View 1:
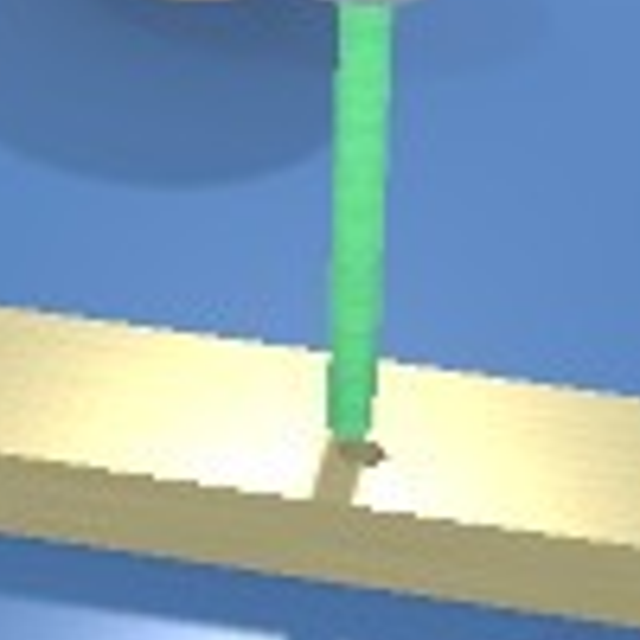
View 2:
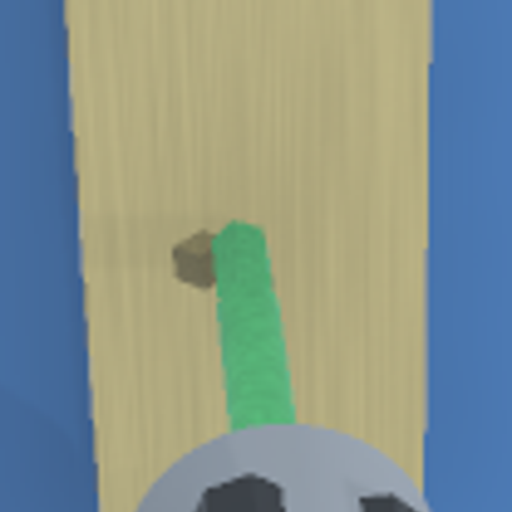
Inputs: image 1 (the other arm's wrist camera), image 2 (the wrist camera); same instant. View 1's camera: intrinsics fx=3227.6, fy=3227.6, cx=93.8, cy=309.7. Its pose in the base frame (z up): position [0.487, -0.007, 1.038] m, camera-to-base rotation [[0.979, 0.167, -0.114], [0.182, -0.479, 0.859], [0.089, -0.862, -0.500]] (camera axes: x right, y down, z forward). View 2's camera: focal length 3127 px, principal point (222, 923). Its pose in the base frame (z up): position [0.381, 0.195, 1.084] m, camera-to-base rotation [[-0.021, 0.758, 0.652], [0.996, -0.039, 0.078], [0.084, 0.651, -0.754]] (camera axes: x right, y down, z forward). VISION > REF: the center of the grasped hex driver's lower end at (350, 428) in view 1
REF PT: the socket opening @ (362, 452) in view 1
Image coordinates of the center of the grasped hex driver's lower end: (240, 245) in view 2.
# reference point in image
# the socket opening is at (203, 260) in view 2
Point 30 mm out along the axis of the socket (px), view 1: (414, 114)
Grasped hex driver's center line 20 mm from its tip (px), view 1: (358, 210)
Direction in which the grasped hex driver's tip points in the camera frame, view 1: [0.01, 0.85, 0.52]
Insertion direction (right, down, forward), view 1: [-0.09, 0.86, 0.50]
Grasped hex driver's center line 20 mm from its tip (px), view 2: (257, 379)
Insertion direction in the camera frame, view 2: [-0.08, -0.65, 0.75]
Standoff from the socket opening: 1 mm
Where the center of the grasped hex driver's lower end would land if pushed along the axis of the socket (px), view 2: (239, 241)
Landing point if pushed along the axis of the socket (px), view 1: (349, 434)
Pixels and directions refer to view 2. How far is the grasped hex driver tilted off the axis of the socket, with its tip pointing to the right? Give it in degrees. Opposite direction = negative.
1
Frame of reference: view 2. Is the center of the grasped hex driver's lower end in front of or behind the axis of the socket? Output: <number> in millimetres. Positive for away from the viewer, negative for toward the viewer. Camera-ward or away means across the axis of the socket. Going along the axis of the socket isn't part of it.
-1
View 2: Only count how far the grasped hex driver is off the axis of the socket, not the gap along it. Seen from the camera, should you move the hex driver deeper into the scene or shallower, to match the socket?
Deeper
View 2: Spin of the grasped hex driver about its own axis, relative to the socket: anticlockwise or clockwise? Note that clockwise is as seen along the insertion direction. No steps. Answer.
Anticlockwise
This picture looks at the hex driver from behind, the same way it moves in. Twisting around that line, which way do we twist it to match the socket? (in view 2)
Clockwise.
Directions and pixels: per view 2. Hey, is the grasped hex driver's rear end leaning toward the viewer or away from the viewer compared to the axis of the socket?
Toward
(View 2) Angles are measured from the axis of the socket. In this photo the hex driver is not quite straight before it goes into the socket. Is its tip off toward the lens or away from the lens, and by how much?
Away from the lens, 6°
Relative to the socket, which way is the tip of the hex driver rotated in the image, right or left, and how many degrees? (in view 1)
Right, 5 degrees
